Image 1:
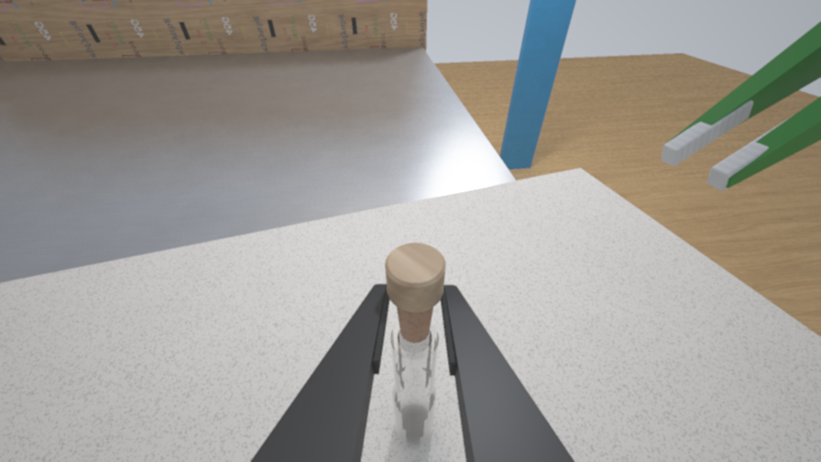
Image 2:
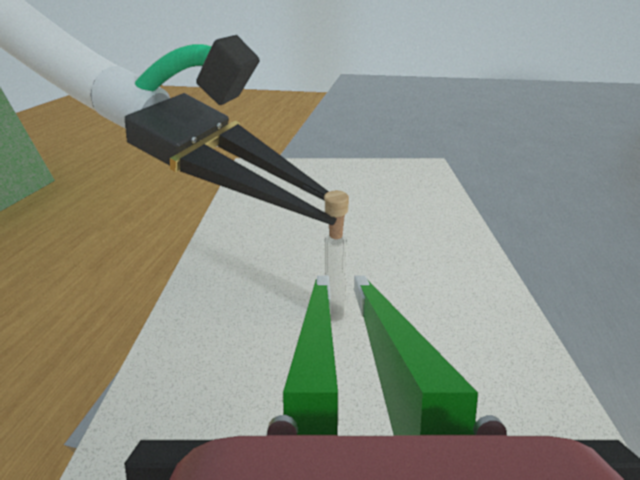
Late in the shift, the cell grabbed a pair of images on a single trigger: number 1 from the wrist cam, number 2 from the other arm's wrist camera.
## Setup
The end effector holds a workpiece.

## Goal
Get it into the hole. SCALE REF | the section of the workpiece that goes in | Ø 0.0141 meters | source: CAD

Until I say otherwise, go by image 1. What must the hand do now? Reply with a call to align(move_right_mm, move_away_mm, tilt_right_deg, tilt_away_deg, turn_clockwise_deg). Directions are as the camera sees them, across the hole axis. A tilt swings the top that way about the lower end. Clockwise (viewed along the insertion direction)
align(0.0, -0.1, 0, 0, 0)
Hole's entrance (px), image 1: [414, 336]
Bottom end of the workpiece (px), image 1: [414, 329]
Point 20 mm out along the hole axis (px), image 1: [414, 308]
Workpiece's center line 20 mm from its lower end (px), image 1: [415, 299]
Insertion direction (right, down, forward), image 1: [0.00, 0.75, 0.66]
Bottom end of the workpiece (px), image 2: [335, 235]
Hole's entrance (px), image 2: [335, 240]
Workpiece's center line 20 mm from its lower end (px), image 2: [336, 216]
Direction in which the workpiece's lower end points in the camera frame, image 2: [0.01, 0.78, 0.62]
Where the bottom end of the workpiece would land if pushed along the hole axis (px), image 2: [335, 240]
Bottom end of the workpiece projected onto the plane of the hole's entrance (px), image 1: [414, 336]
